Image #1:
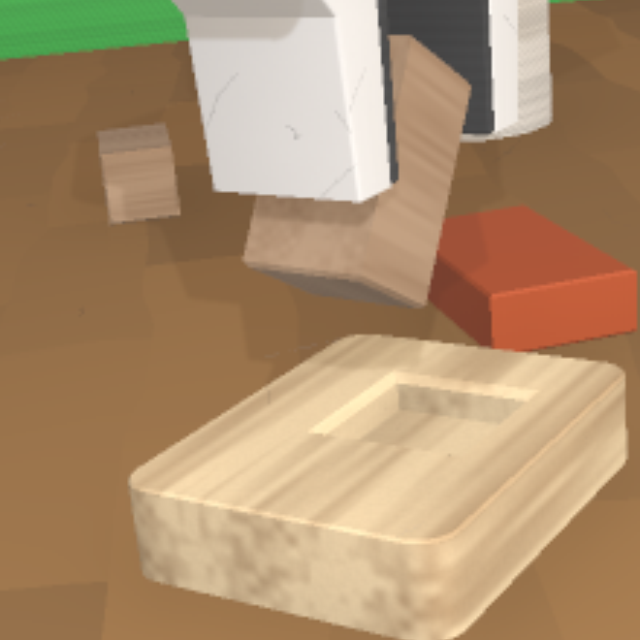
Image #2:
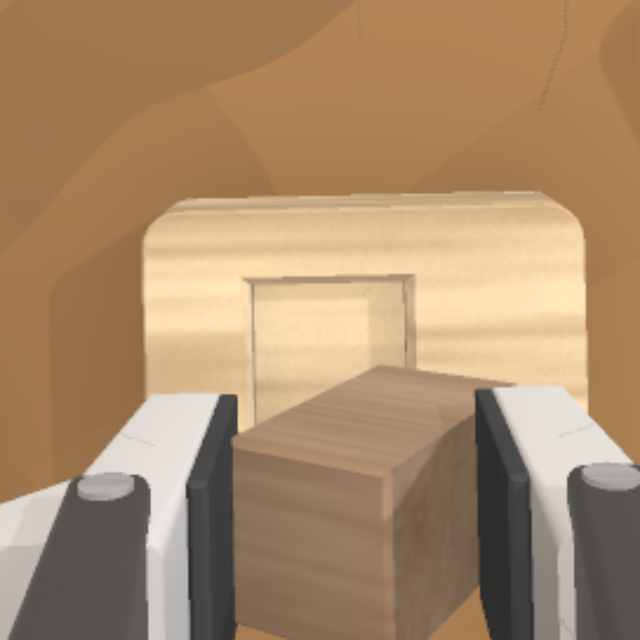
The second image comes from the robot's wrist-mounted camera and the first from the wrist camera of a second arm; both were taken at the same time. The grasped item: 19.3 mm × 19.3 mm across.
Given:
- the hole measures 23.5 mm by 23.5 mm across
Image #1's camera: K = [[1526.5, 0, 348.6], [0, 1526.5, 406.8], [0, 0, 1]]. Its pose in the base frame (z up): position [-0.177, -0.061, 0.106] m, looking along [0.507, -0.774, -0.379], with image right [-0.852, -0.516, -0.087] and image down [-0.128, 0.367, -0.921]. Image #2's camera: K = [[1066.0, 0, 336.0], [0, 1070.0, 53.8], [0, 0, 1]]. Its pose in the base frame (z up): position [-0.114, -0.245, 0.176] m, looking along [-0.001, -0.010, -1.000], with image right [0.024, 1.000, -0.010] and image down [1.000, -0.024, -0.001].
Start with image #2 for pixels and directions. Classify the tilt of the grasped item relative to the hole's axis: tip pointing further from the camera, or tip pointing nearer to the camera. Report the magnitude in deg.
4° further
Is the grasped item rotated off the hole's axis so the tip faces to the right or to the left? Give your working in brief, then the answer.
Tip at (450, 448)
30 mm back along its center line: (326, 536)
If it were straight, that would be at (478, 559)
The difference has a component of 148.9 px to the left
At about 9.83 px/mm, that's 148.9 / 9.83 = 15.1 mm
Its rear end leans asin(15.1 / 30) = 30° that way, so its tip points to the right
So: Right
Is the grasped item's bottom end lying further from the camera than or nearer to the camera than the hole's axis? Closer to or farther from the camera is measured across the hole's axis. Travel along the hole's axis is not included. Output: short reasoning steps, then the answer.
Image #2: tip at (450, 448), hole at (329, 363)
Image #1: tip at (334, 288), hole at (425, 410)
Let g be the gap along the axis, d the offset away from image #2's camera, and s the offset to the right in image #2
s ≈ 15.3 mm
In image #2 it looks 9.5 mm out along the axis: 0.28 g + 0.95 d - 0.16 s = 9.5
In image #1 it looks 18.2 mm out along the axis: 0.92 g + 0.17 d - 0.35 s = 18.2
Solving: g = 24.6 mm, d = 5.3 mm
So: Further
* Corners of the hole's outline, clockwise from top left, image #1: (320, 429), (396, 375), (527, 392), (457, 451)
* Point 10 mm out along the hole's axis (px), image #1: (420, 350)
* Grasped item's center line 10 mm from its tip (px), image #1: (349, 219)
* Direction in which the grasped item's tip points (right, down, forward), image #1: [-0.21, 0.98, -0.06]
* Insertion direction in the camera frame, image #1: [0.09, 0.92, 0.38]
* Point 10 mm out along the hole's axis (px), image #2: (328, 383)
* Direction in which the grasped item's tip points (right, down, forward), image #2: [0.52, 0.01, 0.86]
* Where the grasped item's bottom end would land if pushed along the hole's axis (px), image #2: (434, 388)
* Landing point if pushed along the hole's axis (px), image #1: (349, 446)
